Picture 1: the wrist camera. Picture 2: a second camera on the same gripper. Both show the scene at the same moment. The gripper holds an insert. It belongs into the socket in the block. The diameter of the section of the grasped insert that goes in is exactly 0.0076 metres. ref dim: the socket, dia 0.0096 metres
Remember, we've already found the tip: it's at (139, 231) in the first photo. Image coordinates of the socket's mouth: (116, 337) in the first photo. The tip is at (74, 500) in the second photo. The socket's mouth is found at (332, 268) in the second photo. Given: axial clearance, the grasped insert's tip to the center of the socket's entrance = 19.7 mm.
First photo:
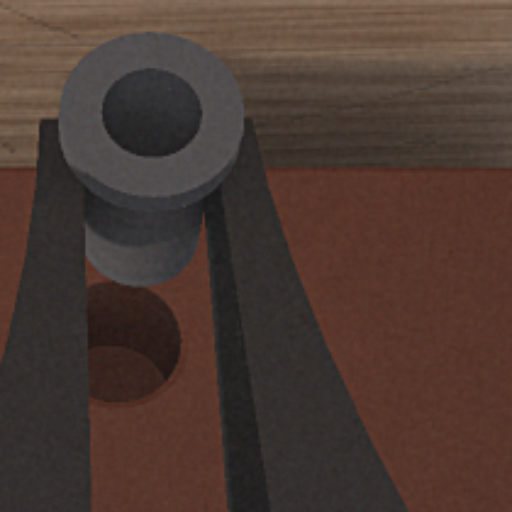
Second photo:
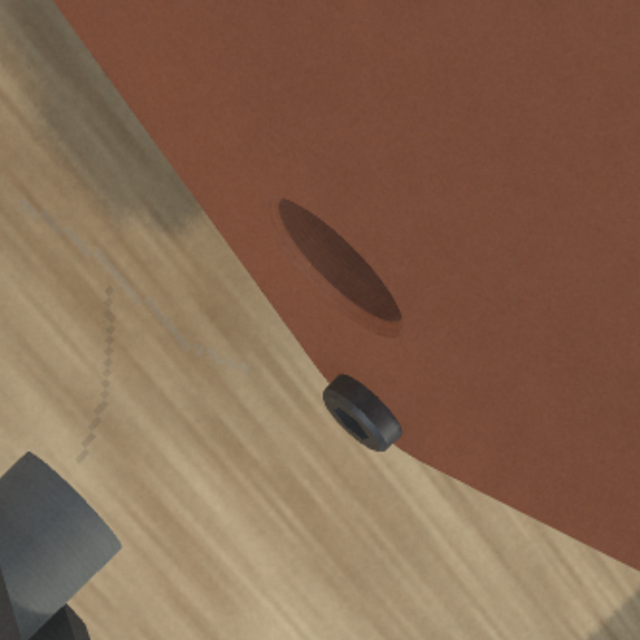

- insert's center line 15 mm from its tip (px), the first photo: (150, 125)
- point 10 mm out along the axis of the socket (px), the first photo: (121, 287)
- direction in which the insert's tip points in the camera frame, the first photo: [0.00, 0.44, 0.90]
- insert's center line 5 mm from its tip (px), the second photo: (10, 561)
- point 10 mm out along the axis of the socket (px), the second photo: (205, 390)
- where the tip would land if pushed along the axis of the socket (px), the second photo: (324, 257)
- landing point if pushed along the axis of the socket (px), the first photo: (128, 337)
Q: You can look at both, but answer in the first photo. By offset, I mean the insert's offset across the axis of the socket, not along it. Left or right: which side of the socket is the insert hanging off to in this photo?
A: right
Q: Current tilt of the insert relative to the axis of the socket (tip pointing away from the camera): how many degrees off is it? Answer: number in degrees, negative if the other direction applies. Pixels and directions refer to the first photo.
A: 0
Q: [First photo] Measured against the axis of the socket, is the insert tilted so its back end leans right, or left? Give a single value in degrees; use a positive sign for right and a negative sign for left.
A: 0
